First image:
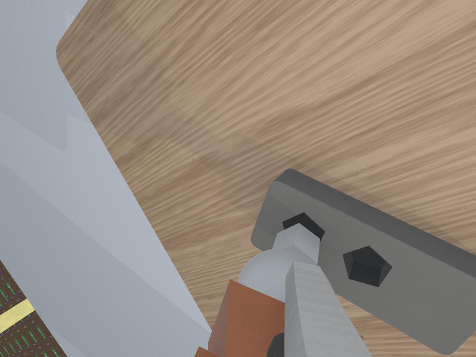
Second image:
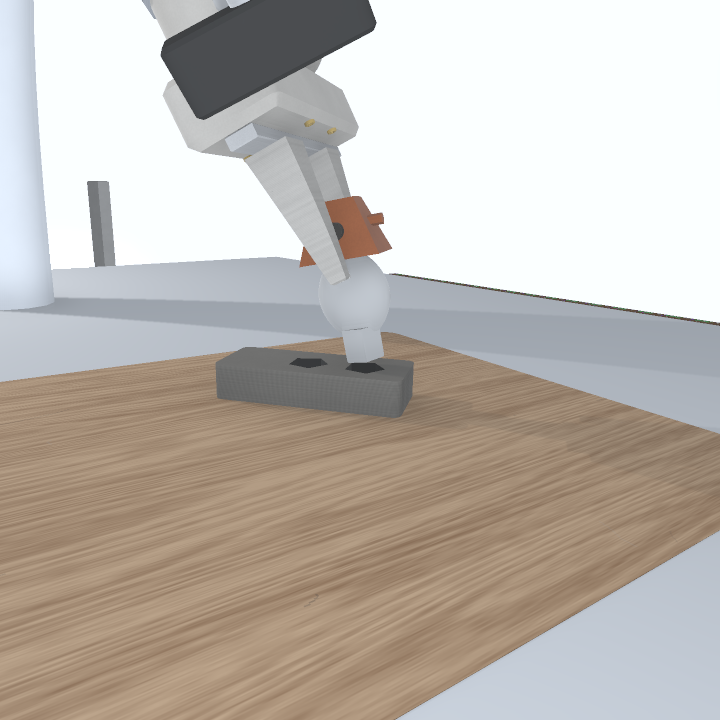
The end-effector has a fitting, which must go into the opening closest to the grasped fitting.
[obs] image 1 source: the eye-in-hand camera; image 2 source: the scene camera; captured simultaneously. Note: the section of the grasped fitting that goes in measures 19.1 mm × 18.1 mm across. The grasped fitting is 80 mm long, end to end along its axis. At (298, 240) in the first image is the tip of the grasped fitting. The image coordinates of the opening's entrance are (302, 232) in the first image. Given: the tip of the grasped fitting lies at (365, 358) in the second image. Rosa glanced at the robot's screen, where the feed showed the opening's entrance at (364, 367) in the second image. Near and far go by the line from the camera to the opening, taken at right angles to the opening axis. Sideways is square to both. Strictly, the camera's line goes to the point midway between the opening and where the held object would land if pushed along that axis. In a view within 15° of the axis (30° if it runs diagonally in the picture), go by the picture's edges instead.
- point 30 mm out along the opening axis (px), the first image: (278, 270)
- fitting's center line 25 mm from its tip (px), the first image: (290, 278)
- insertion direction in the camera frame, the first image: [0.46, -0.33, 0.83]
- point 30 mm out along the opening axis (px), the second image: (366, 309)
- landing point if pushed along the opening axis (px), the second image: (365, 366)
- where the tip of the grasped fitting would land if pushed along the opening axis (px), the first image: (301, 235)
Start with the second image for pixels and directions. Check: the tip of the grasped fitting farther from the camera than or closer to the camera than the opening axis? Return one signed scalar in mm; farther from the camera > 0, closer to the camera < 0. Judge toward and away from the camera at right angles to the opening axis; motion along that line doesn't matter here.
1.8
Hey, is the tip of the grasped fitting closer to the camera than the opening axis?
no
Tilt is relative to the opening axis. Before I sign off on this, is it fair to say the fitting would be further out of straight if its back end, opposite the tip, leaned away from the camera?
Yes
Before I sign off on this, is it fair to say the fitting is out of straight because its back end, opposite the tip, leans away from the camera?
Yes
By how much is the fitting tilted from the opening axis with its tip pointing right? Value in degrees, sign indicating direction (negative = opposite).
11.6
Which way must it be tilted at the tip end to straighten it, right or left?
left
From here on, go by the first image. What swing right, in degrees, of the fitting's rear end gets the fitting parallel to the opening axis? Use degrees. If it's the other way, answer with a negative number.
-11.9
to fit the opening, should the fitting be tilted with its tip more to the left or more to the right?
right
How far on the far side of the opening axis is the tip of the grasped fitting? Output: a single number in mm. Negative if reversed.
1.9
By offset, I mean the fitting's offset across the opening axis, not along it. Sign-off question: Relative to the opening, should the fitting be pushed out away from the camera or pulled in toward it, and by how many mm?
In toward the camera, 1.9 mm
